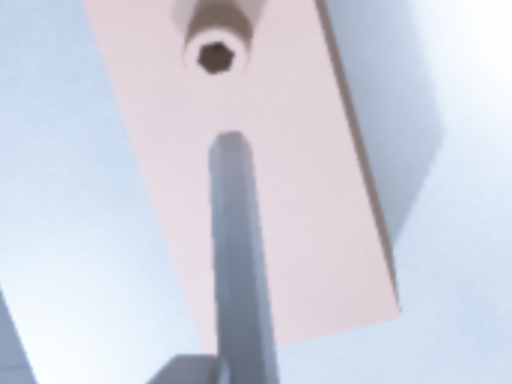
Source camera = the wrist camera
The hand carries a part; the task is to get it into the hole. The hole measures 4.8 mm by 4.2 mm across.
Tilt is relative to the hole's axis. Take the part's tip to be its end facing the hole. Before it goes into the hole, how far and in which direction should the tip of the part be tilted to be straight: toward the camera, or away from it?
3° toward the camera
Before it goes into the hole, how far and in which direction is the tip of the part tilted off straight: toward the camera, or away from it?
3° away from the camera
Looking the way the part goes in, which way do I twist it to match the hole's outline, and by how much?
Counterclockwise, 14°
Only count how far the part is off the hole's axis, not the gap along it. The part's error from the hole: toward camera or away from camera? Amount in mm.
Away from camera, 1.2 mm.
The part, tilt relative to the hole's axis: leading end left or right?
Left
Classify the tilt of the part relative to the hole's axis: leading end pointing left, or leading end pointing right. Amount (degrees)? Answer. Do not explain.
7° left
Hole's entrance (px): [215, 58]
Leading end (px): [229, 146]
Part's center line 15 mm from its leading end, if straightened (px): [216, 253]
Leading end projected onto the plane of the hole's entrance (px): [239, 69]
